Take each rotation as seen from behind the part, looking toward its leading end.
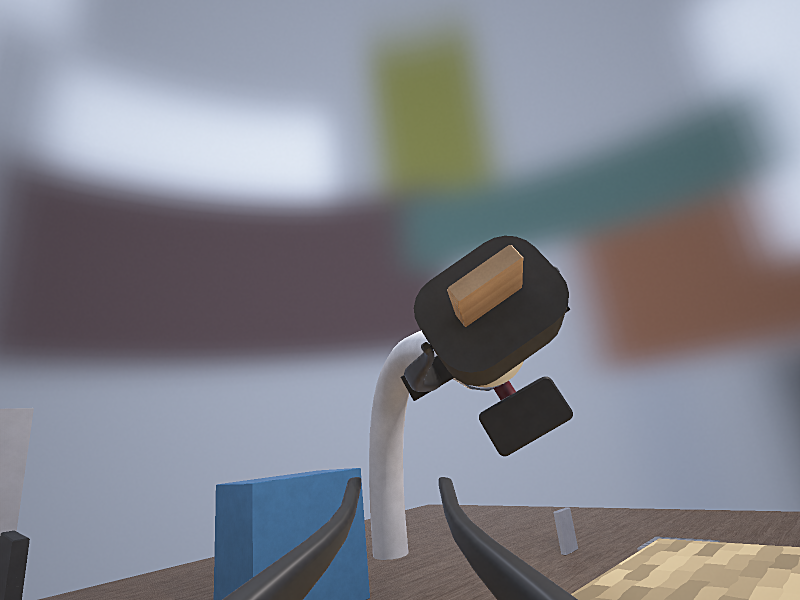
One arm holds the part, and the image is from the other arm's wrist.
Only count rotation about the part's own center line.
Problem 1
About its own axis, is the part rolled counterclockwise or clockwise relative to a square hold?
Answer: Clockwise

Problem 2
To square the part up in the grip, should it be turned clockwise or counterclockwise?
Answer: Counterclockwise
